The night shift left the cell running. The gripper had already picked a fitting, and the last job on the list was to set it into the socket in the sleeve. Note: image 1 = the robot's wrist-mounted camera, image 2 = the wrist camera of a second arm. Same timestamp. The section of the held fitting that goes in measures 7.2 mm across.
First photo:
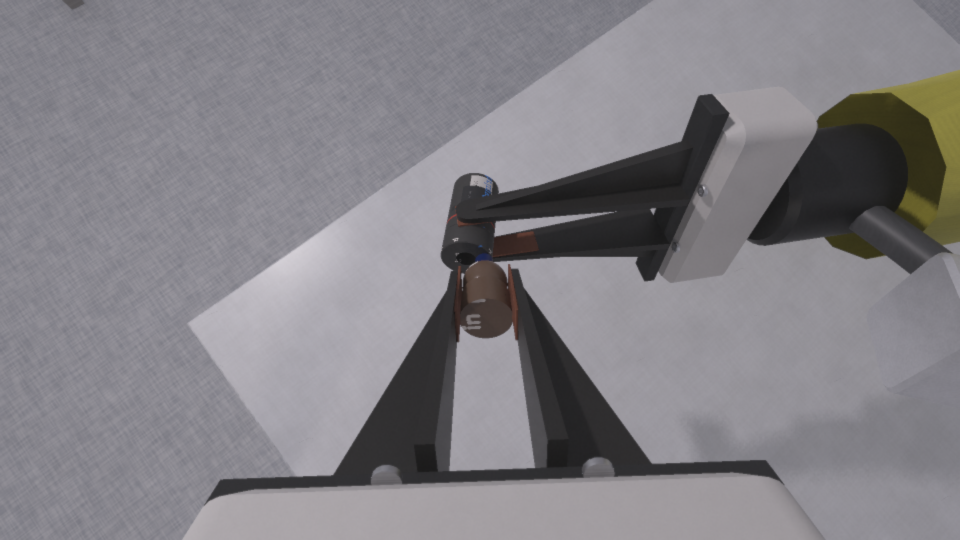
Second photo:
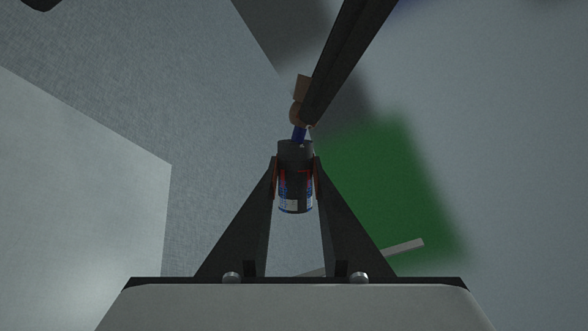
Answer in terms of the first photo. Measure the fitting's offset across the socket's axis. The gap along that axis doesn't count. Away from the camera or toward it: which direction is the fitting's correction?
Away from the camera.

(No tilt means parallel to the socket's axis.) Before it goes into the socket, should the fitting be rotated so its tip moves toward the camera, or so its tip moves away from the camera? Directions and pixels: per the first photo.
It should be rotated so its tip moves toward the camera.

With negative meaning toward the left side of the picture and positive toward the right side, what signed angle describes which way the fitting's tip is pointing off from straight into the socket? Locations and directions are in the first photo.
-4.6°

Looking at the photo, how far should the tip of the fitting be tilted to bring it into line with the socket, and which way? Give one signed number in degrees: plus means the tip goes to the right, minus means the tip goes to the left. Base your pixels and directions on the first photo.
4.6°

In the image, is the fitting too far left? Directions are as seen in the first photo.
No

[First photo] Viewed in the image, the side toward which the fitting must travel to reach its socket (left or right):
Left
